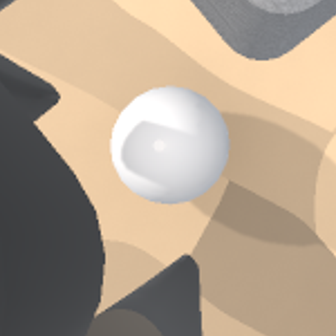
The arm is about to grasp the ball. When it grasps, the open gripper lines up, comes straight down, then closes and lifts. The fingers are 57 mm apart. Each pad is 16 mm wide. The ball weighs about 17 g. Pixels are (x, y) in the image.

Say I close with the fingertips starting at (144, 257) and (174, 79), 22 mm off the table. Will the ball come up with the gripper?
Yes.
